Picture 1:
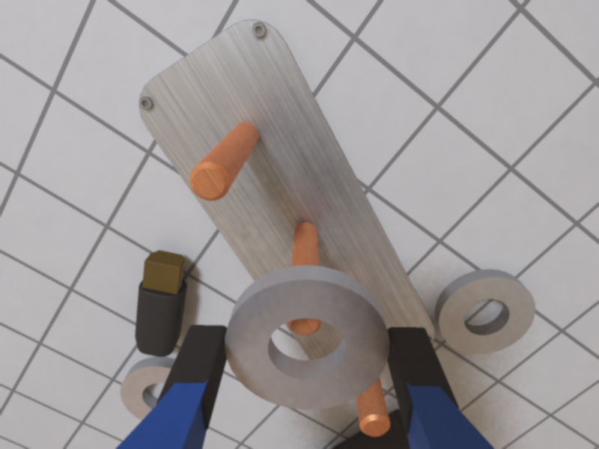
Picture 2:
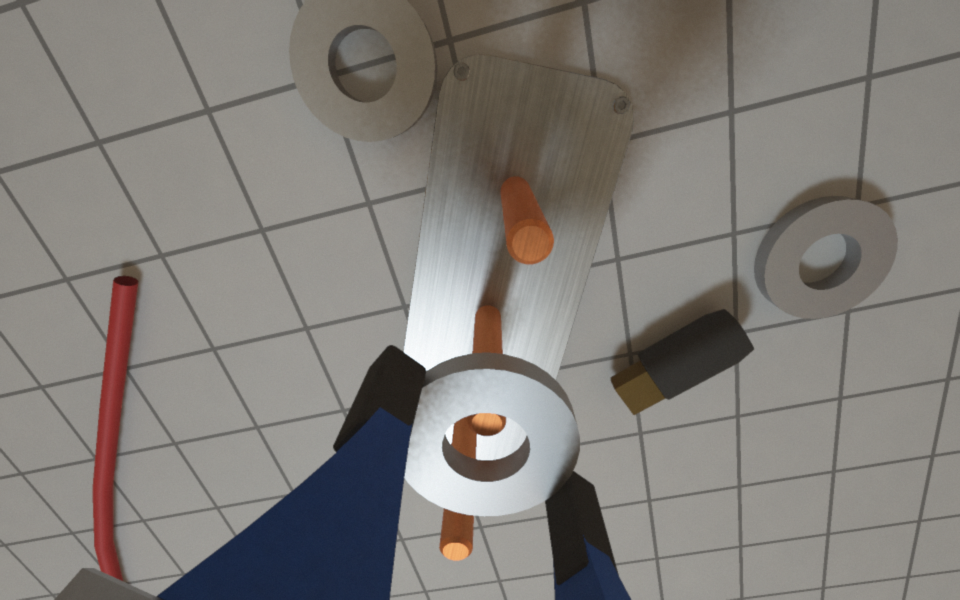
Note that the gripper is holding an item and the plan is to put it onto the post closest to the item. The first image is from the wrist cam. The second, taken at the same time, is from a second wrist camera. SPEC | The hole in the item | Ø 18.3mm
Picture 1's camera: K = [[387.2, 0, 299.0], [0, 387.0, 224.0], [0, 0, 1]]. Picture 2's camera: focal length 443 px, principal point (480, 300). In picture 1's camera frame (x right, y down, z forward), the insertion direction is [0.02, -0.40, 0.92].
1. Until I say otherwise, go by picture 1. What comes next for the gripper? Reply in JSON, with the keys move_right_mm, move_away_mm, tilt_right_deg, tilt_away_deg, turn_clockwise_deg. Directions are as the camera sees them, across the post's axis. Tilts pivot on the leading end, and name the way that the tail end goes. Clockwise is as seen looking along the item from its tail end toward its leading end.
{"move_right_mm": -0.7, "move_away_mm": -0.6, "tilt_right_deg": 0, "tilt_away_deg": 0, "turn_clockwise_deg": 0}
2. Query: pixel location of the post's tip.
(304, 323)
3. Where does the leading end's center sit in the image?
(306, 332)
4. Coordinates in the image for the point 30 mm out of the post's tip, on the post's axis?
(302, 427)
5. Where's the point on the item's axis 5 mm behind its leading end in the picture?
(306, 345)
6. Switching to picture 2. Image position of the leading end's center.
(486, 428)
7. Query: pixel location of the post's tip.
(486, 424)
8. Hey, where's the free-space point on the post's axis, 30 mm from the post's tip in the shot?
(485, 544)
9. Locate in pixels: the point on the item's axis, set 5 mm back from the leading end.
(485, 444)
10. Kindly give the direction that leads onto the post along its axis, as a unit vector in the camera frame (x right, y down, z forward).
[0.02, -0.40, 0.92]
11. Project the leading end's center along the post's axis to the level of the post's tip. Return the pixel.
(486, 420)
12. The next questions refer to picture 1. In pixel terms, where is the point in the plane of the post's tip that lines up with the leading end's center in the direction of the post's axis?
(306, 325)
